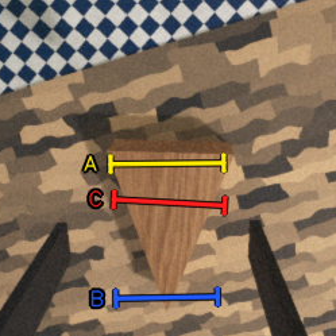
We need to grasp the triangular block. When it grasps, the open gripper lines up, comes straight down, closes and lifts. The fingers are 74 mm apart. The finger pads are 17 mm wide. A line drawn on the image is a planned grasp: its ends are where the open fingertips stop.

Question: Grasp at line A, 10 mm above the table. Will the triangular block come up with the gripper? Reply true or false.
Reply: false
